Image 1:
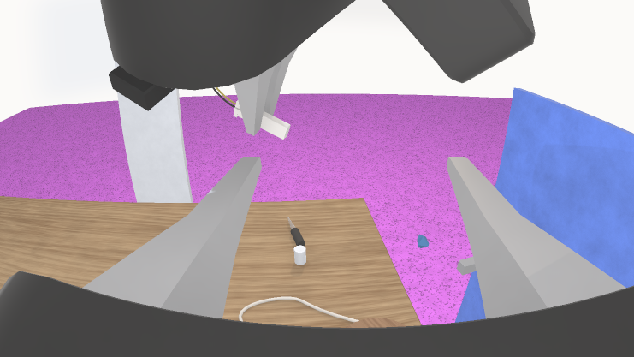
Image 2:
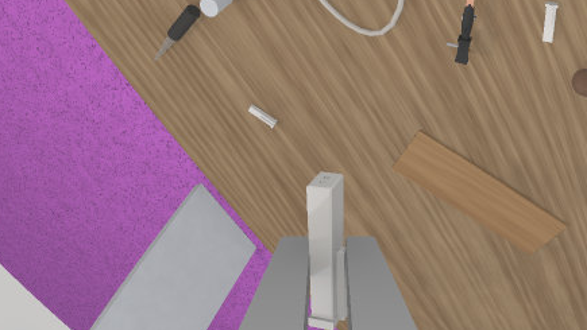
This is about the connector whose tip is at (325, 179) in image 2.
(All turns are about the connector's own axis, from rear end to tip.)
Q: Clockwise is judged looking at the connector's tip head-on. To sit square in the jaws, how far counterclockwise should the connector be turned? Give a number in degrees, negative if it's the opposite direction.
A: 19
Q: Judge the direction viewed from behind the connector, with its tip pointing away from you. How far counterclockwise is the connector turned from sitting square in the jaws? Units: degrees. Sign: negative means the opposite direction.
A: 19
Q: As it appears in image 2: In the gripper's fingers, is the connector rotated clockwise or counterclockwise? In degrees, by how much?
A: Clockwise, 19°
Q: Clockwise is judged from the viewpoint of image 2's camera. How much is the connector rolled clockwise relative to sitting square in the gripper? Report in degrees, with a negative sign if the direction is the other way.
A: 19
